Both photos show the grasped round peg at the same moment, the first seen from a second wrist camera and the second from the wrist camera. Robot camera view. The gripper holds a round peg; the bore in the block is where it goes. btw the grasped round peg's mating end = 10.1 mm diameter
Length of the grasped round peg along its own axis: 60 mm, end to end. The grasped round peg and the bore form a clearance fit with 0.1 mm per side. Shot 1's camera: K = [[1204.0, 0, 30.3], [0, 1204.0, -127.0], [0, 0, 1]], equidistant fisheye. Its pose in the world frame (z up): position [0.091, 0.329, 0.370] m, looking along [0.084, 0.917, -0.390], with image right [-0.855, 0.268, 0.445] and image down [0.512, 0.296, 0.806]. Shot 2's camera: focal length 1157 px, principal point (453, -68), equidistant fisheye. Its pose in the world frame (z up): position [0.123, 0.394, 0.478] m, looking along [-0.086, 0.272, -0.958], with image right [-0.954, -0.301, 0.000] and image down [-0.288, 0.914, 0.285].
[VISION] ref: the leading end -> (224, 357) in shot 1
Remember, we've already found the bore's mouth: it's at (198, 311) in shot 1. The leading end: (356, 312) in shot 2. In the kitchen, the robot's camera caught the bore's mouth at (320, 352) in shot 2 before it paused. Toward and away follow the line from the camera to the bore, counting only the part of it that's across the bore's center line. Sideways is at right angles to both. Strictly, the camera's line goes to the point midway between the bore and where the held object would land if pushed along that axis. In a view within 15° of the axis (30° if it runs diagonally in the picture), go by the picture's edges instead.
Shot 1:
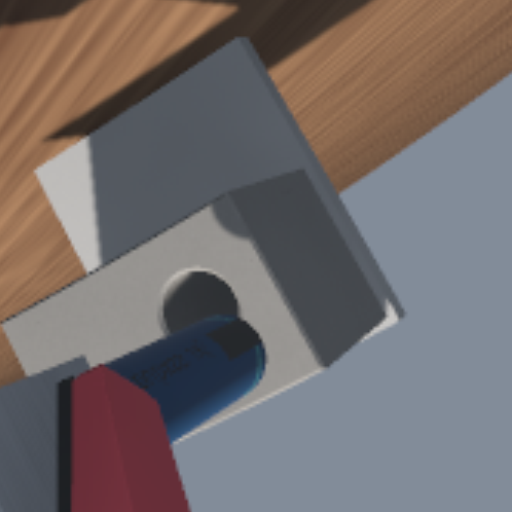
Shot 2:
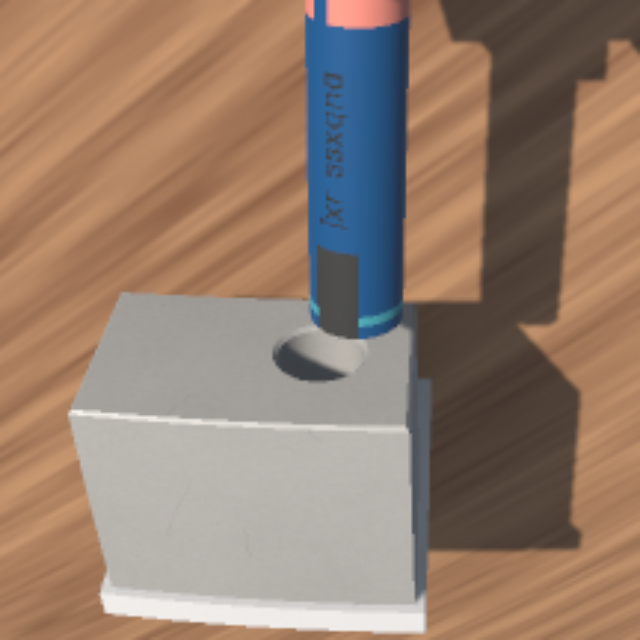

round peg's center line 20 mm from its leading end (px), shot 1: (152, 396)
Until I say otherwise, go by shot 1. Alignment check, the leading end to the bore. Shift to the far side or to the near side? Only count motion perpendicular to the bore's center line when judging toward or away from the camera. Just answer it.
far side
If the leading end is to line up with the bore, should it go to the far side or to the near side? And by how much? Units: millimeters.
5.1 mm to the far side
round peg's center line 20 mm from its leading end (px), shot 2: (356, 150)
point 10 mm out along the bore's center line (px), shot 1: (165, 328)
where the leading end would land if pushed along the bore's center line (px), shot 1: (256, 337)
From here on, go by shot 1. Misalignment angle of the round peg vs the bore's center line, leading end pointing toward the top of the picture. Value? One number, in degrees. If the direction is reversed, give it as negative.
-1
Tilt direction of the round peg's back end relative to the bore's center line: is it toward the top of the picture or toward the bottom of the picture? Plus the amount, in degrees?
1 degree up
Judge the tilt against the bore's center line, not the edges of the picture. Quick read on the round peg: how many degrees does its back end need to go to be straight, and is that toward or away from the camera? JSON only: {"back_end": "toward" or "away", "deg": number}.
{"back_end": "away", "deg": 2}
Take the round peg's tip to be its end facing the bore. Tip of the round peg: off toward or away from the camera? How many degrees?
Away, 2°
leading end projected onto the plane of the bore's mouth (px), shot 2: (360, 385)
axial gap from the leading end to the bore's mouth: 10.4 mm
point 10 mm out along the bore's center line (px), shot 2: (315, 283)
